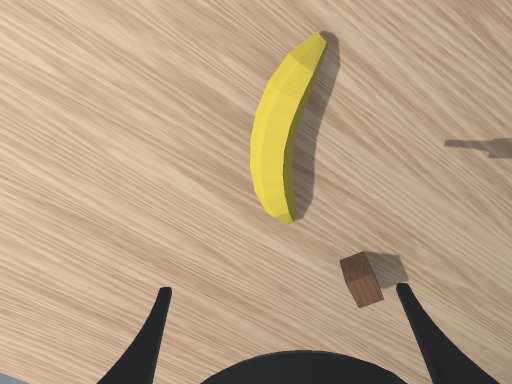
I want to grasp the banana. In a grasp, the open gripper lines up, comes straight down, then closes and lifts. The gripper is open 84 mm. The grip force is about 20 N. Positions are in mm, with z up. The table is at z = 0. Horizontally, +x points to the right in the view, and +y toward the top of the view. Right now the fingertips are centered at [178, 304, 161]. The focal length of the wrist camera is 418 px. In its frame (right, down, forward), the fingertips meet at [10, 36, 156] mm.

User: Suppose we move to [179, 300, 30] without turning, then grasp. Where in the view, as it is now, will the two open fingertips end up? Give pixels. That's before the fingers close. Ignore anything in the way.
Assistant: [207, 153] and [336, 151]

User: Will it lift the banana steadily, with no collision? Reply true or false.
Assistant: false
